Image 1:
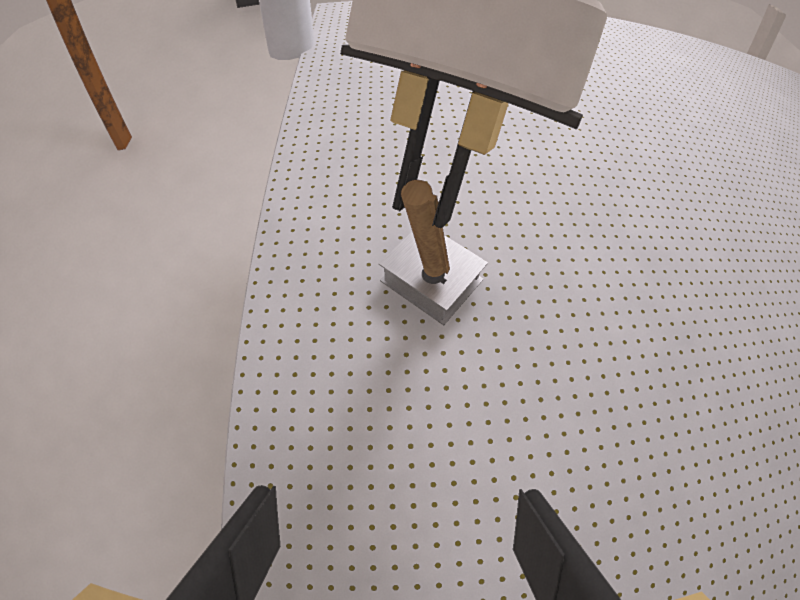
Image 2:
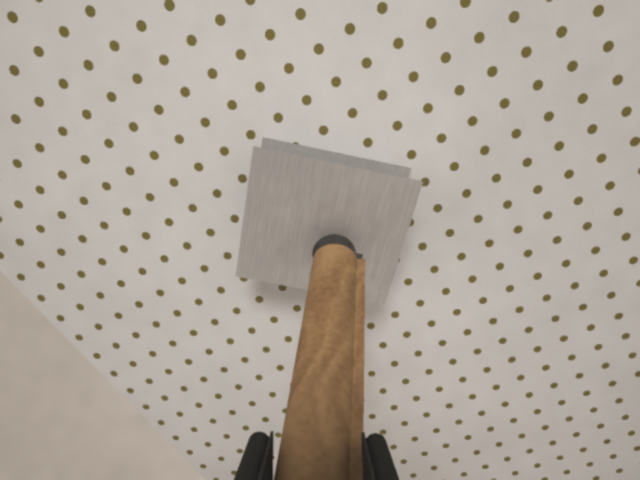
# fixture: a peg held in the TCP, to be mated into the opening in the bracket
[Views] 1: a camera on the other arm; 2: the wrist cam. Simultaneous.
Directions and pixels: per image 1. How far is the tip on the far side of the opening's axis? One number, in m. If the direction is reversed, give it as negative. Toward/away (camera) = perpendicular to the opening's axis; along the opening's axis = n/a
0.0008

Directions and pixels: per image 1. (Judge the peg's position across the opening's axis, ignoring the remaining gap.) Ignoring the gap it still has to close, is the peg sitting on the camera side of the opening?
No

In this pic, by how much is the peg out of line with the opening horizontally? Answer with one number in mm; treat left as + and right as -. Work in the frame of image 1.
-0.7 mm

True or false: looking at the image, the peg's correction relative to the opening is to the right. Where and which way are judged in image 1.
False

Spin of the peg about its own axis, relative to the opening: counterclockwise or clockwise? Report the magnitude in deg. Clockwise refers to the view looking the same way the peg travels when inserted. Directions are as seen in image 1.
counterclockwise, 11°

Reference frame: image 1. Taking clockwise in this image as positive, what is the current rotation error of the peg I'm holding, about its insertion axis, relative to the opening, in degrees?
-11°

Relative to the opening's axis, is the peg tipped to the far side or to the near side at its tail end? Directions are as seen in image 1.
near side

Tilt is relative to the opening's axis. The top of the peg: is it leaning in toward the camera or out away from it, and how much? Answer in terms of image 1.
In toward the camera, 11 degrees

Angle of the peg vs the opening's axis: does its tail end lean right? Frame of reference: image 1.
no

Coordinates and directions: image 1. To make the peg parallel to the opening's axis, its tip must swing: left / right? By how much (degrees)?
left, 9°
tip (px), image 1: [434, 266]
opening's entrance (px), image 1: [433, 274]
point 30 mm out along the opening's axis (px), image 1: [435, 249]
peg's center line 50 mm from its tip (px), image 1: [426, 232]
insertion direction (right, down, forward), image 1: [0.00, 0.51, 0.86]
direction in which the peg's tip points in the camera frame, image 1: [0.17, 0.36, 0.92]
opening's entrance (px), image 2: [333, 254]
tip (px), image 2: [335, 262]
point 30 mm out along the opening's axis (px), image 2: [334, 291]
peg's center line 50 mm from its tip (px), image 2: [323, 373]
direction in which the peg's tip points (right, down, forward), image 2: [0.10, -0.59, 0.80]
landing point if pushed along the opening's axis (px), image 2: [335, 252]
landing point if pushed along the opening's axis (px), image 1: [434, 273]
